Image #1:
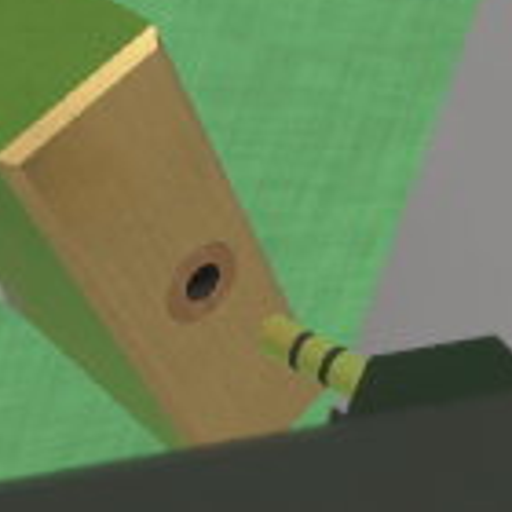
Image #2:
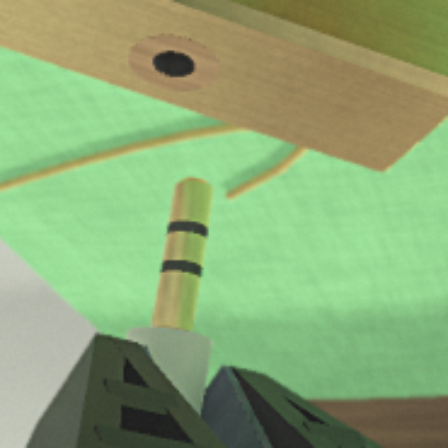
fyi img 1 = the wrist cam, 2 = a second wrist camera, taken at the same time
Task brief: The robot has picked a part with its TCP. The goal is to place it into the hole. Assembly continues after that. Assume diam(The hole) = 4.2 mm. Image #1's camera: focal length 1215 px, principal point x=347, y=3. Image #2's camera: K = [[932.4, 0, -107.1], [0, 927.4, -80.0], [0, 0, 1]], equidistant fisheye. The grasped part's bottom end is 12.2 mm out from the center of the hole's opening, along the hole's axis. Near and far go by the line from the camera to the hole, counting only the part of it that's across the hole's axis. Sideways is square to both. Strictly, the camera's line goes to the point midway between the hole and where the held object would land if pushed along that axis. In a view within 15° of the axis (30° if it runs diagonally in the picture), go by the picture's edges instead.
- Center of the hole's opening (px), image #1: x=202, y=282
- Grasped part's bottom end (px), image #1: x=268, y=331
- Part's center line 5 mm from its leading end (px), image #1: x=309, y=353
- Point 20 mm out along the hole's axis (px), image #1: x=346, y=392
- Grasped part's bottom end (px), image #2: x=194, y=182
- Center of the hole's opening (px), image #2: x=173, y=64
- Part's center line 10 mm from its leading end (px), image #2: x=177, y=291
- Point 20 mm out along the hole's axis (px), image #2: x=134, y=254
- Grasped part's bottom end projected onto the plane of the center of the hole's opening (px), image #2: x=213, y=71
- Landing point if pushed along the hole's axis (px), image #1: x=183, y=267
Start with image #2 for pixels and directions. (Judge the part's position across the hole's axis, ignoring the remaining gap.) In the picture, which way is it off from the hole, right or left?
right
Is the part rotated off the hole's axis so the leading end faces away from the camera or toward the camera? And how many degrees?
Toward, 7°
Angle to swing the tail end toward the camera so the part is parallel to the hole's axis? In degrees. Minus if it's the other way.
7
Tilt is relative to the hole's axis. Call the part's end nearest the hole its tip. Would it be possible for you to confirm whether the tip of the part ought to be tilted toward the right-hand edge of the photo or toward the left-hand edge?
It ought to be tilted toward the right-hand edge.
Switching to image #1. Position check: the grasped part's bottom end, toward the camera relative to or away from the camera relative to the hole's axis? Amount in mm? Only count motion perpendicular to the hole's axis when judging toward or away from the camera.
Toward, 4 mm
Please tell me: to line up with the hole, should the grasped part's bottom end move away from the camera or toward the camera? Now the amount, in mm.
Away, 4 mm
